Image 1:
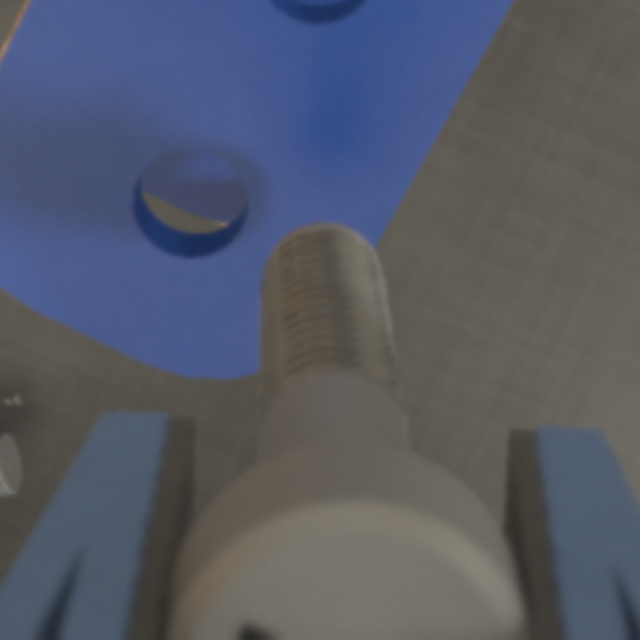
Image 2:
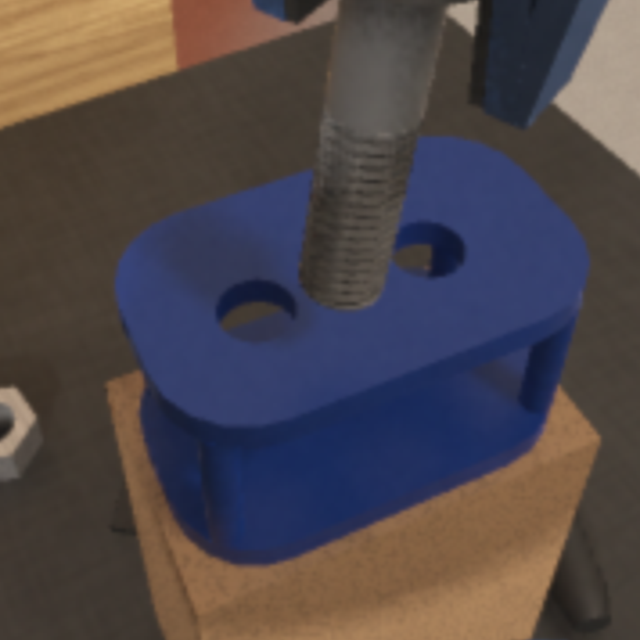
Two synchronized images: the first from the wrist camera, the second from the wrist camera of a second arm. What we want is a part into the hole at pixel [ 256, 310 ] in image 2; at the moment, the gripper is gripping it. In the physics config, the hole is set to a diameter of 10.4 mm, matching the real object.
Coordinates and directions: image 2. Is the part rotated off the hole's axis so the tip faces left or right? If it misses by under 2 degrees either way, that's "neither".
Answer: Left

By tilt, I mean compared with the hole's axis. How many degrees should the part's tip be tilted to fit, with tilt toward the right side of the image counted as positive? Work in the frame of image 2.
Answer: 6°

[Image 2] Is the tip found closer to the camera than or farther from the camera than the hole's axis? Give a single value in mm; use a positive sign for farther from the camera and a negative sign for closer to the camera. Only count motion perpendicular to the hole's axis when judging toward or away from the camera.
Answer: -7.1

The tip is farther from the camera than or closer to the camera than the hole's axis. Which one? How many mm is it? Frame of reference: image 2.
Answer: Closer, 7.1 mm

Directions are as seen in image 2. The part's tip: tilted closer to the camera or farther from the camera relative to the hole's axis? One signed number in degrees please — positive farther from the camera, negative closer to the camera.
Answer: -2

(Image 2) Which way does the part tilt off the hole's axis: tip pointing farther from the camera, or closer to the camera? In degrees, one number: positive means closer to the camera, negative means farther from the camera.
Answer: 2
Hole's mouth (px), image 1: [190, 204]
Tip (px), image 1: [322, 279]
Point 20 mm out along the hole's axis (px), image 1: [159, 326]
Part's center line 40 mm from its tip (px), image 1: [342, 590]
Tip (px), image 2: [340, 280]
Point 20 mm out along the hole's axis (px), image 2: [250, 196]
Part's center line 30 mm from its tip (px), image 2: [382, 59]
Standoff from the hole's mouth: 13.7 mm
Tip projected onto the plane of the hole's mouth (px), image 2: [337, 355]
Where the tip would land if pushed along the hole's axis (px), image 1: [327, 199]

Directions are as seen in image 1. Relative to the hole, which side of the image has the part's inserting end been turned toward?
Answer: Left

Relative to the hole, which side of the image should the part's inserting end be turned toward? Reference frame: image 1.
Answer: Right
